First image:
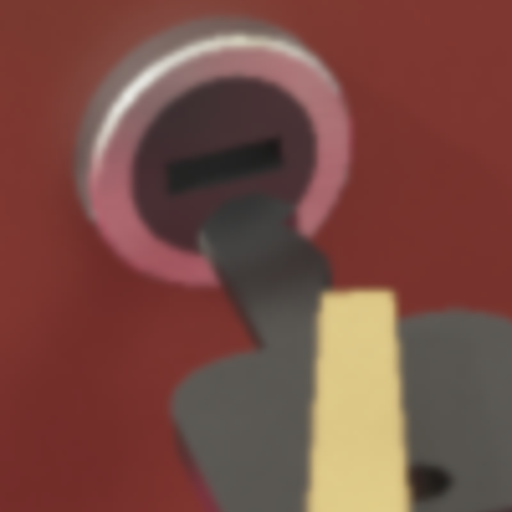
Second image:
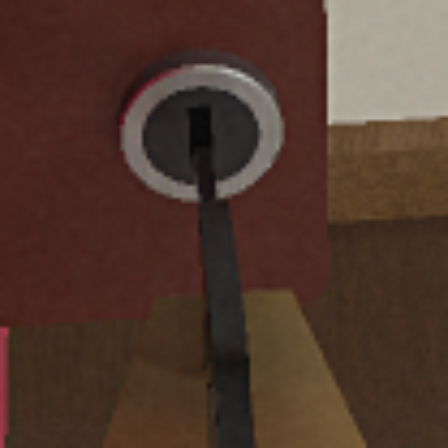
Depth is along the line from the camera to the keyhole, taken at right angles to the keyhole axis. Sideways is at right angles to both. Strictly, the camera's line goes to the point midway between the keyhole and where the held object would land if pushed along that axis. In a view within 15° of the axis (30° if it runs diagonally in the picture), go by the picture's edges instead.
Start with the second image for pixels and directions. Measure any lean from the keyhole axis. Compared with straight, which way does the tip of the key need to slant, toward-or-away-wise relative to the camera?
Toward the camera
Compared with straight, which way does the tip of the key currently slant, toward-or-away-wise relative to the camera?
Away from the camera
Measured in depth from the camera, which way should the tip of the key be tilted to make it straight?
Toward the camera
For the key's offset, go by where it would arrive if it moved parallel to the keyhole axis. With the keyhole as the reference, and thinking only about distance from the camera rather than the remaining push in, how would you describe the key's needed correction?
Further from the camera
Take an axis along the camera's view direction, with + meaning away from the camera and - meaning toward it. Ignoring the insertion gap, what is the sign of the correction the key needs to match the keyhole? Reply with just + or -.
+
